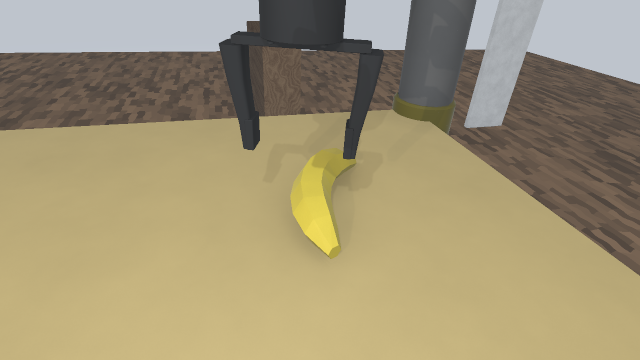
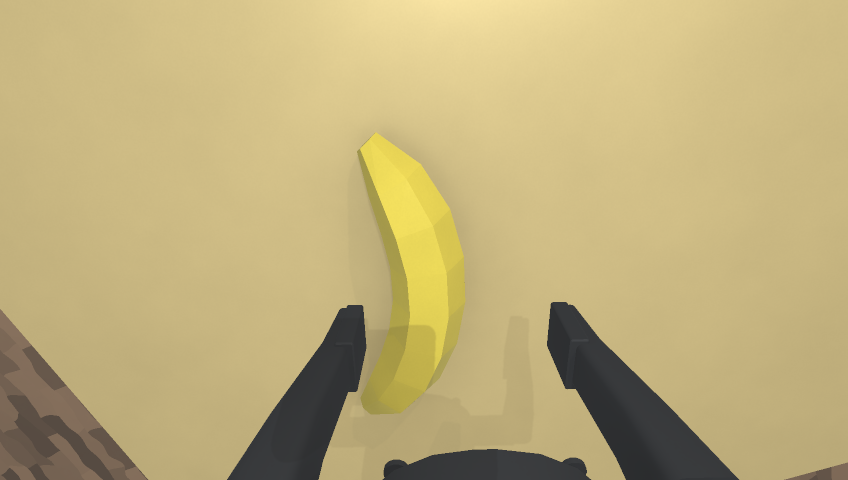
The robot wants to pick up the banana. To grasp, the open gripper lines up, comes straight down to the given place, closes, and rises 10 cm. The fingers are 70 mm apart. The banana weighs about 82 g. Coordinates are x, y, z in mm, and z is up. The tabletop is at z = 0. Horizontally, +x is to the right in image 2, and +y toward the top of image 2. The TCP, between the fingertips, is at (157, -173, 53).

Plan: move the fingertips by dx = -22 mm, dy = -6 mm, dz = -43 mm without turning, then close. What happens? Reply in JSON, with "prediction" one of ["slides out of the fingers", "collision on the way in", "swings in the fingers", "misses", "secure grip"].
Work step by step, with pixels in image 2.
Open fingertips: (330, 287) and (477, 285)
Their height above the table: 10 mm
Way in: clear.
The fingers overlap it by 20 mm from their tips.
Width at the pads: 34 mm
Once gripped, the pads press on it about 5° from head-on.
Weight: about 82 g
Center of mass: (414, 298), 7 mm horizontally from the middle of where it's gripped
The pads can hold that.
Answer: {"prediction": "secure grip"}
